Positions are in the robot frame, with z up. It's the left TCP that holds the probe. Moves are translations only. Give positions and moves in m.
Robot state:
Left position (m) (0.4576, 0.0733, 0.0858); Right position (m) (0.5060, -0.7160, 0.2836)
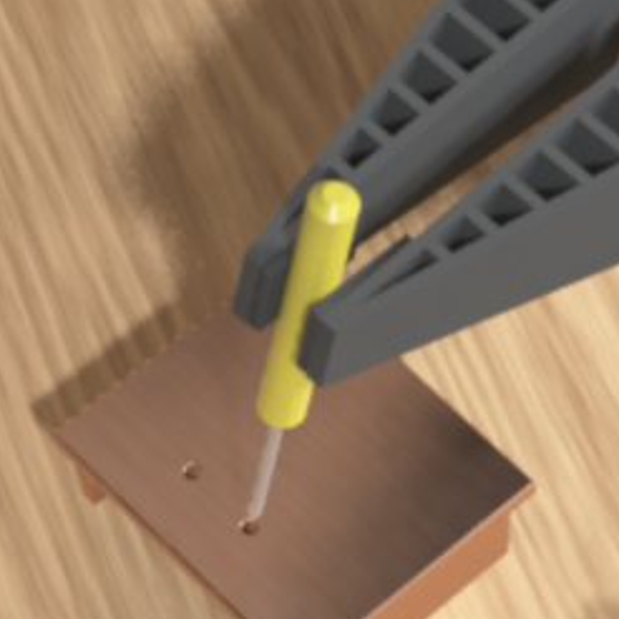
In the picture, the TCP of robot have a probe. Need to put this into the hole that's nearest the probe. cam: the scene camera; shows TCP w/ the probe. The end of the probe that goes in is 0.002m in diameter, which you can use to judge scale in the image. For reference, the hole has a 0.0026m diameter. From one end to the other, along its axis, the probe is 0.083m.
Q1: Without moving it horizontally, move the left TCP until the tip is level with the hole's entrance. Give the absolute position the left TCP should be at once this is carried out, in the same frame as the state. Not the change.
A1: (0.4576, 0.0733, 0.0773)
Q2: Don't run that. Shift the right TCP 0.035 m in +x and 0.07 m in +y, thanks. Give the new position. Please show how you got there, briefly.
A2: Now at (0.5060, -0.7160, 0.2836)
Move by (0.0350, 0.0700, 0.0000)
x: 0.5060 + 0.0350 = 0.5410
y: -0.7160 + 0.0700 = -0.6460
z: 0.2836 + 0.0000 = 0.2836
So: (0.5410, -0.6460, 0.2836)
